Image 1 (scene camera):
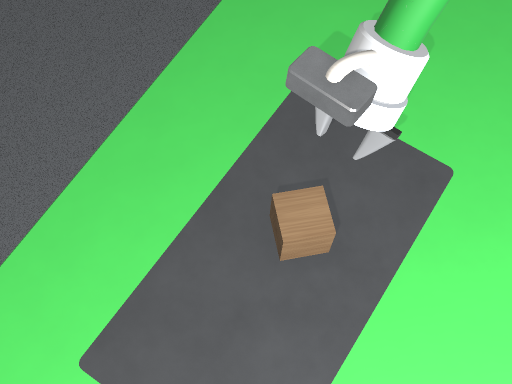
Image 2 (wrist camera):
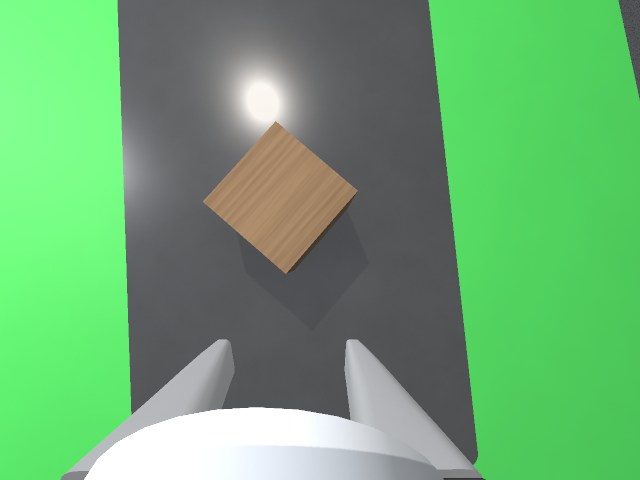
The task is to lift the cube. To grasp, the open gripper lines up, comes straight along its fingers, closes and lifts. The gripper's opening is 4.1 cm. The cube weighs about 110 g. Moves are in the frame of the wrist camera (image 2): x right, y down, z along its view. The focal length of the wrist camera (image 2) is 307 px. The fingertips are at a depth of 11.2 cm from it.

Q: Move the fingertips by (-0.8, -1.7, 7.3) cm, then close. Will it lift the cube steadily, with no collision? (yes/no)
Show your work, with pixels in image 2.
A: Open fingertips: (253, 280) and (321, 281)
Their height above the table: 3.0 cm
Way in: clear.
The fingers overlap it by 0.3 cm from their tips.
They only catch its edge, so the first finger pushes it aside.
Answer: no

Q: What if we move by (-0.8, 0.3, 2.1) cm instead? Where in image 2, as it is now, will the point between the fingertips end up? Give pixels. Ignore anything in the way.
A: (275, 343)

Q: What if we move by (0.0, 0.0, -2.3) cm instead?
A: (281, 386)

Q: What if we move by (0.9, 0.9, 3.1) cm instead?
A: (314, 349)

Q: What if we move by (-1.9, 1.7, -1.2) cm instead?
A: (226, 420)
